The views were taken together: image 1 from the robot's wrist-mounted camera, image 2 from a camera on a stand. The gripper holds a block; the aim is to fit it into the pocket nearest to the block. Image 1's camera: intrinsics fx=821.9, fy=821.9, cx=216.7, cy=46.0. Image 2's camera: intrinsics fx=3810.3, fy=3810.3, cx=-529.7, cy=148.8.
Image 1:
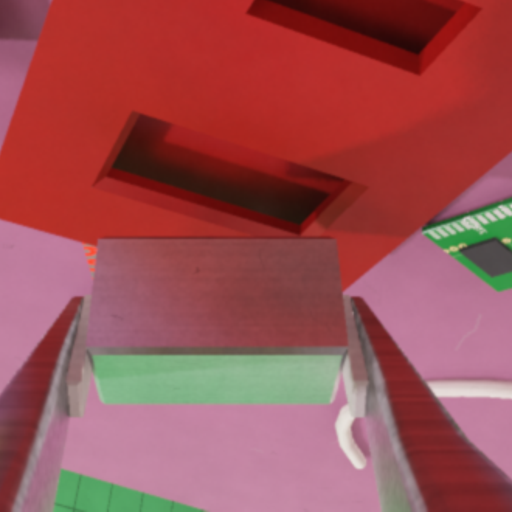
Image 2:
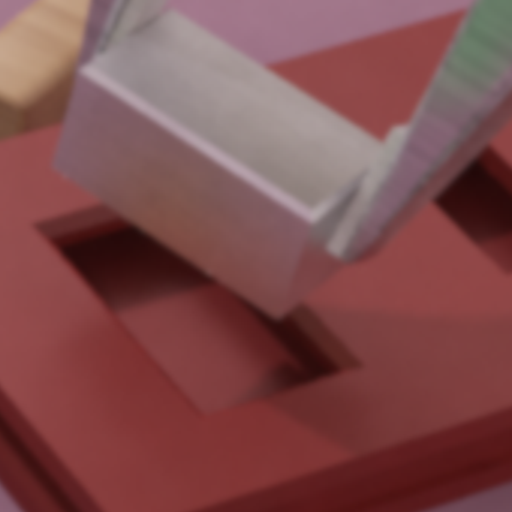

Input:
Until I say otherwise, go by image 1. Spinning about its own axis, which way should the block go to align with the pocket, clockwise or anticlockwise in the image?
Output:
It should go clockwise.
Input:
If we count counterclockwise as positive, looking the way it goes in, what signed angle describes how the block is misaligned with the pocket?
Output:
21.5°
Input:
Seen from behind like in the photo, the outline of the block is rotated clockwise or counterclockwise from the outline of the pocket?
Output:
counterclockwise
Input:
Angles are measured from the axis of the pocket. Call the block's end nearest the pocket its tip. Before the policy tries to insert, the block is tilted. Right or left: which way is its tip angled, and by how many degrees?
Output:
Left, 6.0 degrees
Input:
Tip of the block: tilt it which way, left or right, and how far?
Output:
6.0° to the right
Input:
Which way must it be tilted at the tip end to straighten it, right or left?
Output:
right
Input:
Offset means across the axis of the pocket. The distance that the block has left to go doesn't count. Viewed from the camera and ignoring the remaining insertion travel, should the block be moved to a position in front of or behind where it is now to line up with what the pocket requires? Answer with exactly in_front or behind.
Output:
in_front
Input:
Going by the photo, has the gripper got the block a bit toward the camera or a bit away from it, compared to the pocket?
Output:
A bit away from the camera, 1.1 mm.
